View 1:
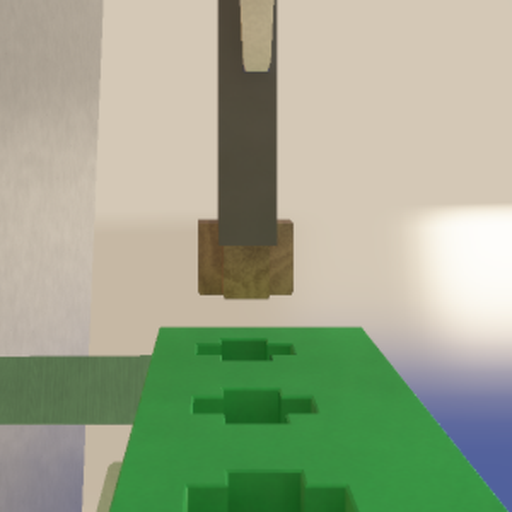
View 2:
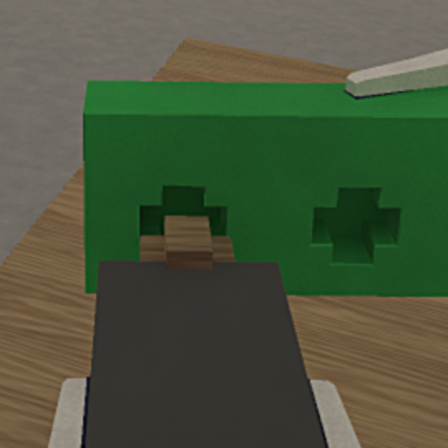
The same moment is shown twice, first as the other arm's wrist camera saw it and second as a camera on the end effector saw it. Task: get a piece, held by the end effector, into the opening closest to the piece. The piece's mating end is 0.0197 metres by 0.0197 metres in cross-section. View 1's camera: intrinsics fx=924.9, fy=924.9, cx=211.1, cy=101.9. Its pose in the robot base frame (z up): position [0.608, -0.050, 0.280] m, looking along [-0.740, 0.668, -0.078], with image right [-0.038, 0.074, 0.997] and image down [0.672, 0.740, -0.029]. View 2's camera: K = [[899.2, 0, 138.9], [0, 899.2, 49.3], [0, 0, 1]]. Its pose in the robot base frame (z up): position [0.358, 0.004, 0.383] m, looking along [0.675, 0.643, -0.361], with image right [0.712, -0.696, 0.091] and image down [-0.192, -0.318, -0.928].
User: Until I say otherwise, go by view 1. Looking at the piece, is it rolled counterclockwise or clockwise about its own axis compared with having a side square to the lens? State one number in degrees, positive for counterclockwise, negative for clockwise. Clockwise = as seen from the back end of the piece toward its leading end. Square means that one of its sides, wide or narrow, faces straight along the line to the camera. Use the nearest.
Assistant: 2.0

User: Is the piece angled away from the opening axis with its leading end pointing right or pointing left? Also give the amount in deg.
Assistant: 0.0°

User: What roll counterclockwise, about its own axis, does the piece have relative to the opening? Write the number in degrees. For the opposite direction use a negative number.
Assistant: 0.0
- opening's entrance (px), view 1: (244, 348)
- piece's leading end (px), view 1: (244, 291)
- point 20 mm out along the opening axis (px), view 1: (244, 252)
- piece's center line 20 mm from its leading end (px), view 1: (244, 196)
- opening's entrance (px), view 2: (182, 225)
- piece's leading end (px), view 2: (184, 253)
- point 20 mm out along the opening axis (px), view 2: (186, 274)
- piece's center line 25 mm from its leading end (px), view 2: (191, 324)
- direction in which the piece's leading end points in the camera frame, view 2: [0.00, -0.34, 0.94]
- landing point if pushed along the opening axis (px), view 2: (182, 225)
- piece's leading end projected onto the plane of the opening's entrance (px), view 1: (244, 348)

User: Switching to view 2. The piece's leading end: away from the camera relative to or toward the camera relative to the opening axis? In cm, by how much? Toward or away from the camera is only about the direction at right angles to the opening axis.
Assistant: 0.0 cm

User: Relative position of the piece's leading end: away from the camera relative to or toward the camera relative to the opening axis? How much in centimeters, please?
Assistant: 0.0 cm
